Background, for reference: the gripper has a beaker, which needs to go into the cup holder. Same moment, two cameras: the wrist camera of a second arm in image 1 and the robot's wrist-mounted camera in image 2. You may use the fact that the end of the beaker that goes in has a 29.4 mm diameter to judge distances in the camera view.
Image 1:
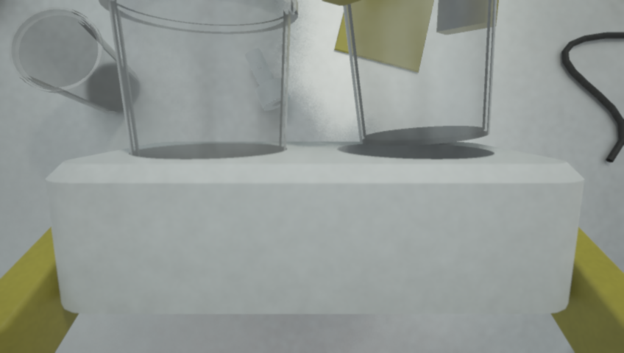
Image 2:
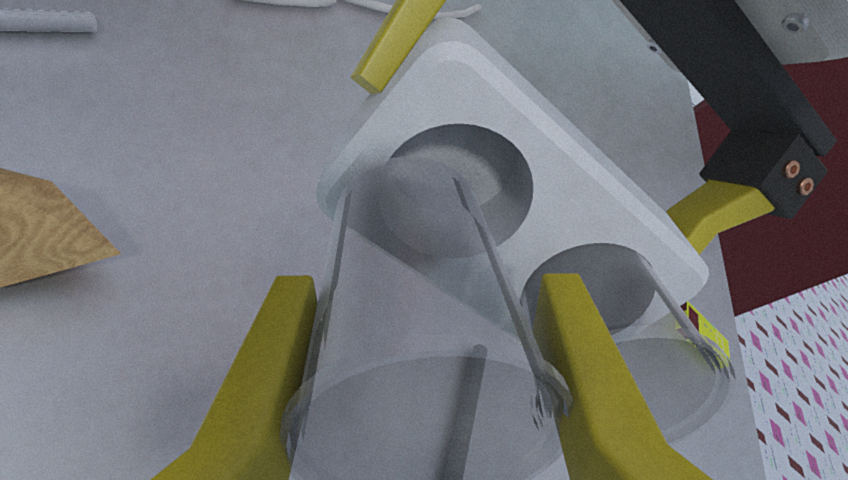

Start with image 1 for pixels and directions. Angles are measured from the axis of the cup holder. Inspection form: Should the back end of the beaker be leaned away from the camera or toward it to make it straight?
The back end should be leaned 3° away from the camera.
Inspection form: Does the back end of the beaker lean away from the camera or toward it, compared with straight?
The back end leans 3° toward the camera.
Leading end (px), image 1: [421, 136]
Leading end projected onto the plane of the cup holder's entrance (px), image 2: [407, 214]
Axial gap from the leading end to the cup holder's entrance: 2.1 mm
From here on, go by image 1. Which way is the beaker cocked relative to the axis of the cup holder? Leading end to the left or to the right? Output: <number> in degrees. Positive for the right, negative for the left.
5
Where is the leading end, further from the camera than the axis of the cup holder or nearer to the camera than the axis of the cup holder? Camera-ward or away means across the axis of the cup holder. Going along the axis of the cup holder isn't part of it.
Further
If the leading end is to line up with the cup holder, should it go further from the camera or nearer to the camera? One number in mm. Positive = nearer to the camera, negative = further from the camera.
10.5
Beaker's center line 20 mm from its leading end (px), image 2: [414, 286]
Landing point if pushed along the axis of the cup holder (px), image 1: [420, 145]
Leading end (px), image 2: [407, 219]
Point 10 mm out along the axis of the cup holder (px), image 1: [413, 101]
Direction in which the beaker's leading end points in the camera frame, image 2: [-0.09, -0.60, 0.79]
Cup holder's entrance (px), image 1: [411, 149]
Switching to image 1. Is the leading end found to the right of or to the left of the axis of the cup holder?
Right
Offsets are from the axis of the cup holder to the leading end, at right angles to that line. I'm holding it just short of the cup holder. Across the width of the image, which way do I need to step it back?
To the left.
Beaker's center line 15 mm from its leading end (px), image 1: [418, 71]
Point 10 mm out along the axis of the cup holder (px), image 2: [458, 224]
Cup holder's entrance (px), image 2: [455, 197]
